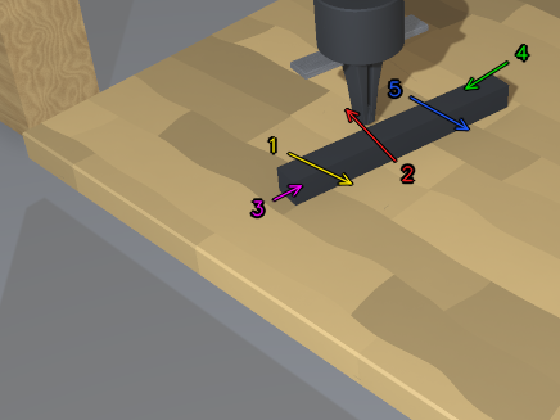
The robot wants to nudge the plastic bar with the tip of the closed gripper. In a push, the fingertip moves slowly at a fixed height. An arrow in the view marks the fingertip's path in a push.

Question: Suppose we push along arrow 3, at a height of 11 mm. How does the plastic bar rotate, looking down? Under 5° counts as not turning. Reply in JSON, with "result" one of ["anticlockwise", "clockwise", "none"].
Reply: {"result": "none"}
